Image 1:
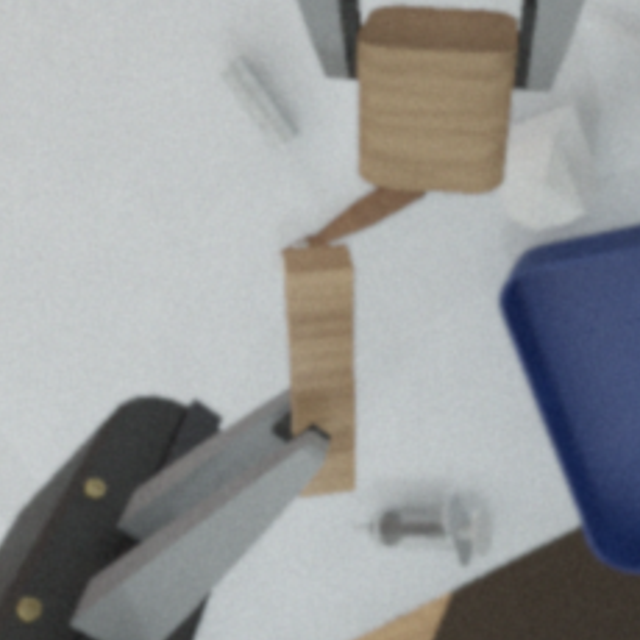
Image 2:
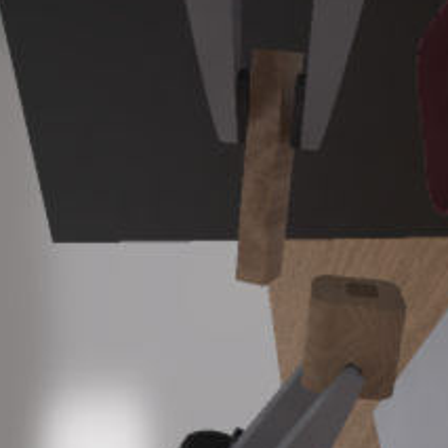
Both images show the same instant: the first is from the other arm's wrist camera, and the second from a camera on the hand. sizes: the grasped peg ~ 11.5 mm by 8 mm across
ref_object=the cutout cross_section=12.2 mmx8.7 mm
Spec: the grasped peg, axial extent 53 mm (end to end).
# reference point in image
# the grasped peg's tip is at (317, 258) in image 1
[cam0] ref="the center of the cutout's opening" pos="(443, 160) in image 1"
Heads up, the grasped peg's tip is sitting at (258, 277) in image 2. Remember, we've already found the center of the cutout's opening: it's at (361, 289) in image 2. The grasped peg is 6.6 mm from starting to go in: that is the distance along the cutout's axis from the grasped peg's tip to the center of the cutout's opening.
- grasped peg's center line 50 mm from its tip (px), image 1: (325, 469)
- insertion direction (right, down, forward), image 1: [0.02, -0.84, -0.55]
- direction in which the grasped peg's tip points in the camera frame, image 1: [0.02, -0.83, -0.56]
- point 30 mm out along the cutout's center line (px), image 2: (376, 180)
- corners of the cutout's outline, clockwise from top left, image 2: (344, 281), (375, 284), (379, 298), (346, 295)
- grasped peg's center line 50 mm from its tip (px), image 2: (277, 65)
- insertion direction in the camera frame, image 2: [-0.06, 0.94, 0.33]
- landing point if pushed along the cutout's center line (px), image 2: (256, 302)
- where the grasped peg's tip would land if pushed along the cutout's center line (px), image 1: (316, 224)
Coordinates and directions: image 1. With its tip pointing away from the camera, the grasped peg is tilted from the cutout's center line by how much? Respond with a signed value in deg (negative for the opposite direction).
-1
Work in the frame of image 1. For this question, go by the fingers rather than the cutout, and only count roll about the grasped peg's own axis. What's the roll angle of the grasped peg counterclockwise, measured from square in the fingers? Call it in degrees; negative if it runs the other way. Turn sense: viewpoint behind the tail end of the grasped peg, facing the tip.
-19
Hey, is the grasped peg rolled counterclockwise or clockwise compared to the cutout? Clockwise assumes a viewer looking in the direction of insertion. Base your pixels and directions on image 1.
clockwise
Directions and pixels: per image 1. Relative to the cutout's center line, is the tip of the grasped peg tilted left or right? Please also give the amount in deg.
0°
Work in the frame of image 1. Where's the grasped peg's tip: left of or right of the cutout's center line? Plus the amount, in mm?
left, 22 mm
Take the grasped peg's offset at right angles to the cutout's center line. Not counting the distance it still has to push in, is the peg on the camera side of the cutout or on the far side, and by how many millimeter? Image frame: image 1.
On the camera side, 25 mm.
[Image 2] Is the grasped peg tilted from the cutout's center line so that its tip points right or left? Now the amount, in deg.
left, 1°
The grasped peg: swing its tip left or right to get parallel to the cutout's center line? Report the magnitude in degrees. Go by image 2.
right, 1°
